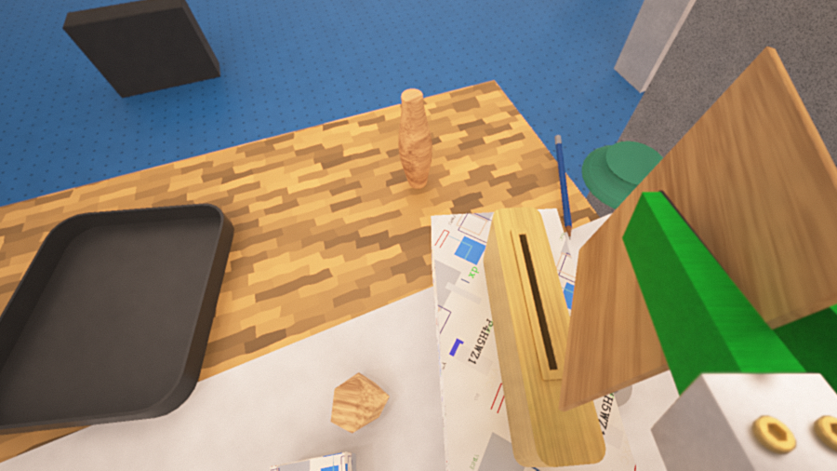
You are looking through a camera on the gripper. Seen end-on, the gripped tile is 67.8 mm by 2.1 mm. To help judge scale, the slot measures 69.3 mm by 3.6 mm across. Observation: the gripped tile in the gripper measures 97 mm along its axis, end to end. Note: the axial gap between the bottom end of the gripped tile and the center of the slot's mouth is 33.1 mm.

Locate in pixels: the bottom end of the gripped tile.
[572, 319]

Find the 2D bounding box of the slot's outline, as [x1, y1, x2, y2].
[519, 233, 558, 369]

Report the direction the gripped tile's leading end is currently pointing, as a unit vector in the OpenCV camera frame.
[-0.18, 0.61, 0.77]

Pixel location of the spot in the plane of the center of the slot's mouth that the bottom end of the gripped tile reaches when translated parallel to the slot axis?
[550, 342]

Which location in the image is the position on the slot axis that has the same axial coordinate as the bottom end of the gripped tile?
[553, 264]

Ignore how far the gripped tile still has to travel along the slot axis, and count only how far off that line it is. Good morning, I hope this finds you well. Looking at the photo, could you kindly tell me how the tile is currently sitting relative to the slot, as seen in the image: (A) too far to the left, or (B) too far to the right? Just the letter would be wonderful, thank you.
B

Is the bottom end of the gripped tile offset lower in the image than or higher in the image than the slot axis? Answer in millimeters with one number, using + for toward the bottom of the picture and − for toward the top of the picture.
23

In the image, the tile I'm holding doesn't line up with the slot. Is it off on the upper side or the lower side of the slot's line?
lower

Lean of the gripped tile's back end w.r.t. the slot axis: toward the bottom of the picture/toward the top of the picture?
Up

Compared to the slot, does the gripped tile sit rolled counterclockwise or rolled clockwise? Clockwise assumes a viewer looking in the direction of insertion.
Clockwise

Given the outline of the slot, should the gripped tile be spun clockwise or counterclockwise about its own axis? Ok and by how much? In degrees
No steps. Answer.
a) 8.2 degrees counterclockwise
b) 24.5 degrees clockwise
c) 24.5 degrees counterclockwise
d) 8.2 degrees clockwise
c

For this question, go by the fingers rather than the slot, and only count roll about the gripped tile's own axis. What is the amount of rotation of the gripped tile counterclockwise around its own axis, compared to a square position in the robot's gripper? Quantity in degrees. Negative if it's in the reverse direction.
-20.2

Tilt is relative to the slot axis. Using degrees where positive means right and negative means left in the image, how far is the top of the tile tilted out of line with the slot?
10.2°

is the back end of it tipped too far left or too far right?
right
